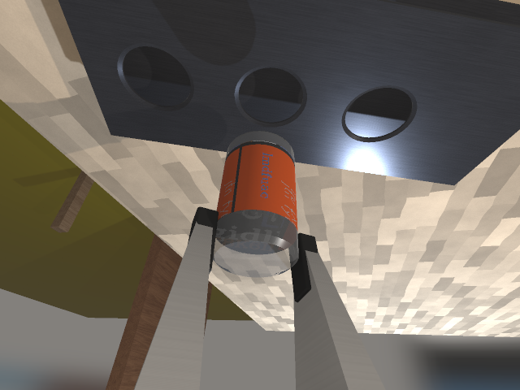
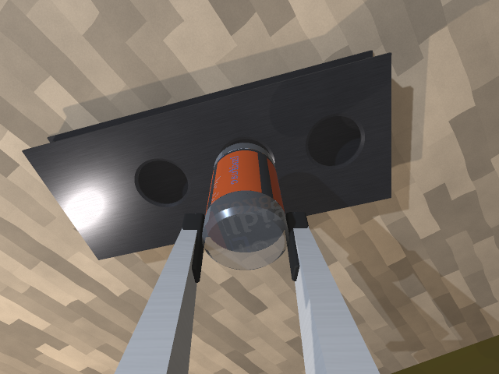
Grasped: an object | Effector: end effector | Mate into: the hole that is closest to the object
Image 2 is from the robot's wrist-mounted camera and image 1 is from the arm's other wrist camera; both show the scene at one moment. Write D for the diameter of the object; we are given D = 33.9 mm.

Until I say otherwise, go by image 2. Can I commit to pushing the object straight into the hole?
Not yet. Tilt the object's rear end 4° toward the viewer, pivoting on its leading end. Move the object 0.9 mm to the right and 11.1 mm away from the viewer. Then guide it straight in.
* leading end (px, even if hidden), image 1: (260,155)
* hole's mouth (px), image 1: (270,99)
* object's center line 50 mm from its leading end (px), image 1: (254,242)
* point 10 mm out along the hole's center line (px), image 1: (269,111)
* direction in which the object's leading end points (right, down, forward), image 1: [0.04, -0.77, 0.63]
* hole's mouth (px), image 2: (246,164)
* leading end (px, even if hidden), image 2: (244,169)
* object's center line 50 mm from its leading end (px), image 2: (245,229)
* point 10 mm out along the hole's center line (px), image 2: (246,170)
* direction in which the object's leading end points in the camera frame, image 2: [-0.02, -0.55, 0.84]
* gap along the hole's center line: 31.5 mm
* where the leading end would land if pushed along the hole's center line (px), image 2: (244,148)
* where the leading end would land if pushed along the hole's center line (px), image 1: (264,115)
